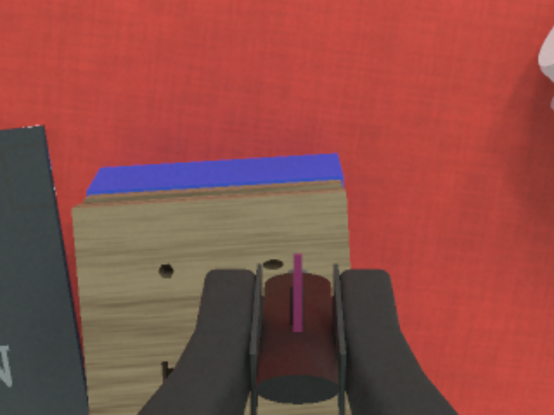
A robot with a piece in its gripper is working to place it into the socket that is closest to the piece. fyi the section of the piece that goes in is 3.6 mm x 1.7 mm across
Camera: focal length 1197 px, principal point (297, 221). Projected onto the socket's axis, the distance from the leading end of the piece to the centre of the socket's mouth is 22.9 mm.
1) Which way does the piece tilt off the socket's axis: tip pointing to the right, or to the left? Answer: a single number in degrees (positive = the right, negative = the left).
0.9
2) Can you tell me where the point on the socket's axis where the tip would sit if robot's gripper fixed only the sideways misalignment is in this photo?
(272, 288)
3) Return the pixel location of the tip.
(297, 272)
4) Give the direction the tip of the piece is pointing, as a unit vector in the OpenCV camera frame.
[0.00, -0.09, 1.00]
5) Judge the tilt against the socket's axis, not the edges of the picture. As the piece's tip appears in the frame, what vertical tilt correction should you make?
Tip tilted up
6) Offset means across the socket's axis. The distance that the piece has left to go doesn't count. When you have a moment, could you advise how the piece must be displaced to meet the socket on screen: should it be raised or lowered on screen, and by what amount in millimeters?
Lowered, 2.8 mm
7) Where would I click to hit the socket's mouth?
(273, 264)
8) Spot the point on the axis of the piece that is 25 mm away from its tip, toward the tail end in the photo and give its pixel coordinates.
(297, 293)
